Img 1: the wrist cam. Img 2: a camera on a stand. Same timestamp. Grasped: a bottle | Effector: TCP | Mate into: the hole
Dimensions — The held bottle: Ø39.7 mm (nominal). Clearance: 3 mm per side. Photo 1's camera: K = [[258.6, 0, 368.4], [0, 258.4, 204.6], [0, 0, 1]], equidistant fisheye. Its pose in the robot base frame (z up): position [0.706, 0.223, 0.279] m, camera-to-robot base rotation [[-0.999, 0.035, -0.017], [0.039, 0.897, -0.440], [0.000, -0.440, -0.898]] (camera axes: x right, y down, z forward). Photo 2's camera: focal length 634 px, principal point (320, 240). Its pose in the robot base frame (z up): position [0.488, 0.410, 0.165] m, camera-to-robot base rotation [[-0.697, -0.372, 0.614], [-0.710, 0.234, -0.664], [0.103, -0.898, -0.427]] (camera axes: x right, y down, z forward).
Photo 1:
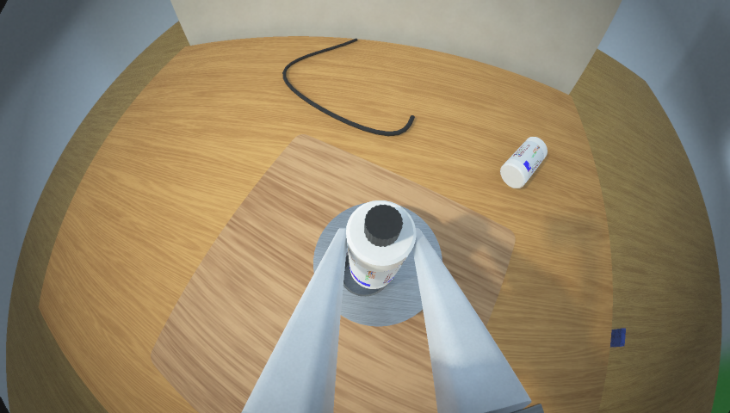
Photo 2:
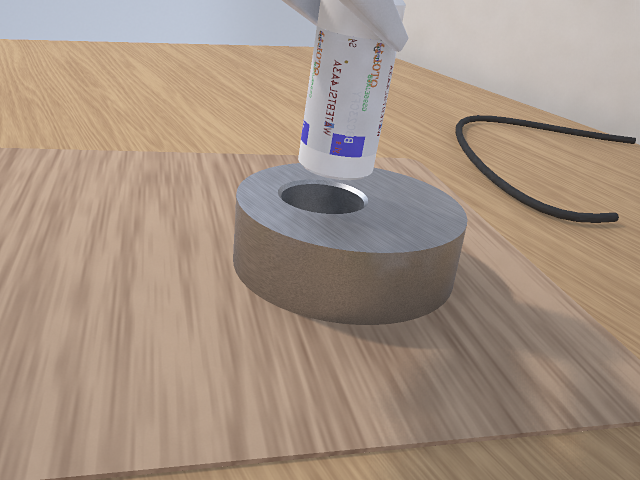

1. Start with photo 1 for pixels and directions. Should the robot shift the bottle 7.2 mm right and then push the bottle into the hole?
Not yet. That move goes the wrong way. Swing the bottle's back end 2° left, pivoting on its bottom. Move the bottle 7.2 mm left. Then guide it straight in.

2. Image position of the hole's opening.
(364, 270)

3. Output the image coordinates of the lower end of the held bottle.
(372, 266)

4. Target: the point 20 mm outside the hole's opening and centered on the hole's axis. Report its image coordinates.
(364, 265)

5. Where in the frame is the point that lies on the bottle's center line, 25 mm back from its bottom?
(374, 259)

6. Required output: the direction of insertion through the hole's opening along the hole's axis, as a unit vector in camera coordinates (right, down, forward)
[0.00, 0.44, 0.90]

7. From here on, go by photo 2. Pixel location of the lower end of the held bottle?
(335, 167)

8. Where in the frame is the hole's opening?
(323, 195)

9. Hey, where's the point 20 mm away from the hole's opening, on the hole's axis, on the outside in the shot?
(327, 160)

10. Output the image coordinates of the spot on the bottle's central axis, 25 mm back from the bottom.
(342, 121)

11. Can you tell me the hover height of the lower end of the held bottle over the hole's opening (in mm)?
18.9

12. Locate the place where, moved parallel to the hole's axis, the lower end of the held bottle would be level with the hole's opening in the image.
(331, 200)

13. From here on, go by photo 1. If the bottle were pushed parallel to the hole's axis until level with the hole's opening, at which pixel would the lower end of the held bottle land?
(372, 271)
